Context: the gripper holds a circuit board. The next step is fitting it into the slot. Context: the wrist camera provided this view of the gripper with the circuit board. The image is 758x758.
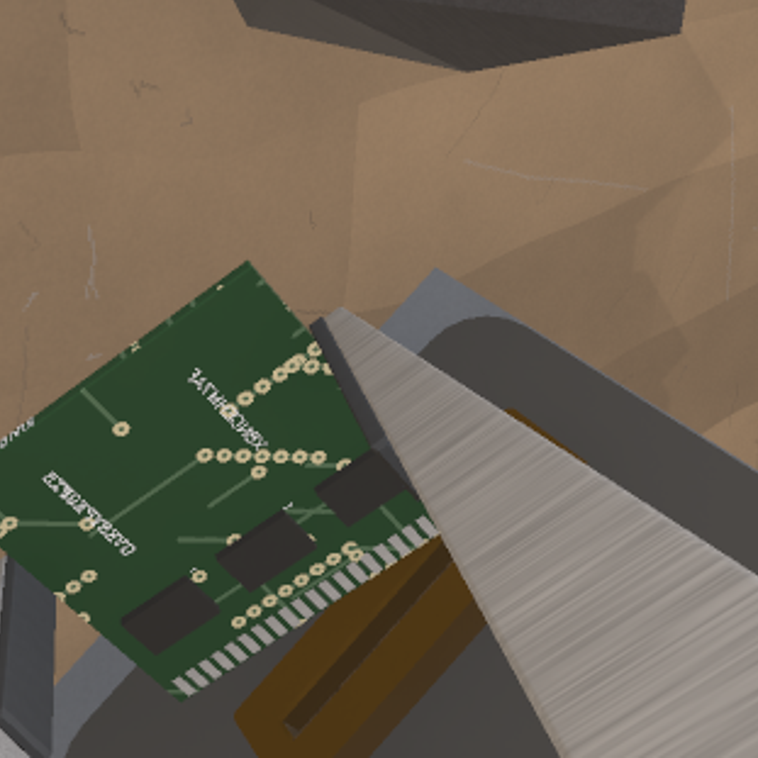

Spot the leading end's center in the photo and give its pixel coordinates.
(318, 607)
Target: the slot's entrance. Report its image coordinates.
(405, 594)
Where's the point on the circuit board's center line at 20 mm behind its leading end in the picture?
(225, 514)
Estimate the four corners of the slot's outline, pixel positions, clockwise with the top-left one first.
(514, 457), (530, 469), (292, 736), (280, 719)
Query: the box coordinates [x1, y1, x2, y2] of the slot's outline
[280, 457, 530, 736]
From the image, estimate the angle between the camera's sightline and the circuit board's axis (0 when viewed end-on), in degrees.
41
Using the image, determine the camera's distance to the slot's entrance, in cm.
13.8 cm
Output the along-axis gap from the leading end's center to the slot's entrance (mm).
5
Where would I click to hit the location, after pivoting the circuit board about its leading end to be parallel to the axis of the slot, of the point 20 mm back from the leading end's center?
(233, 544)
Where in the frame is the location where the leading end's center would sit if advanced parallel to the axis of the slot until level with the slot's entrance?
(338, 622)
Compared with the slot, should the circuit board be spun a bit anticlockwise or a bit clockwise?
anticlockwise
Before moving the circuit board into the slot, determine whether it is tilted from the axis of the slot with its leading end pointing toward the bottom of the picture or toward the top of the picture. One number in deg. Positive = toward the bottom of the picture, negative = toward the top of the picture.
+11
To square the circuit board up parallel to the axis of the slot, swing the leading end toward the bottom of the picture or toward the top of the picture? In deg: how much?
11 degrees up
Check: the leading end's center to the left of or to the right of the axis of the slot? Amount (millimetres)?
9 mm left
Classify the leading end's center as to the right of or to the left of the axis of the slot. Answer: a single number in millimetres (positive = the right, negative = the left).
-9
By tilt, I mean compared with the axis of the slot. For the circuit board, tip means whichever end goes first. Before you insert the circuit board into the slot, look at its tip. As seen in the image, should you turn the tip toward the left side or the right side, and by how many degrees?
The left side, 2 degrees
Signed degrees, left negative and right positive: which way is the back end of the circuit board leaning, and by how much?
-2°
